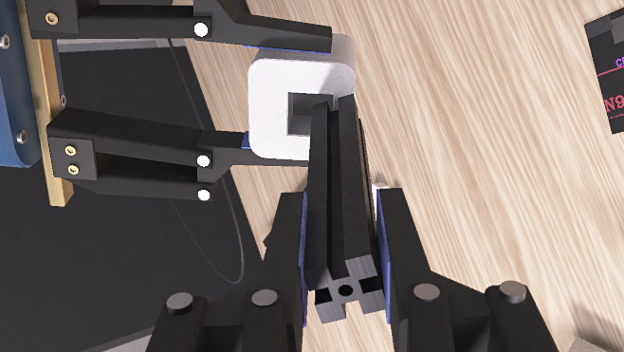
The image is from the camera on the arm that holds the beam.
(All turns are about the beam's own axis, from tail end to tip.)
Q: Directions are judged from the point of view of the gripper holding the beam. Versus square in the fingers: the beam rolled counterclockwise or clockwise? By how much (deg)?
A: Counterclockwise, 13.9 degrees

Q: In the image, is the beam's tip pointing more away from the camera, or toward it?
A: Away

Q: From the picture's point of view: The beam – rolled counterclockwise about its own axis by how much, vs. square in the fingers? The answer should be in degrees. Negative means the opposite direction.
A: +13.9

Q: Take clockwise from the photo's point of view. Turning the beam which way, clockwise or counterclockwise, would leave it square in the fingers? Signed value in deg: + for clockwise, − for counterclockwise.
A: +13.9
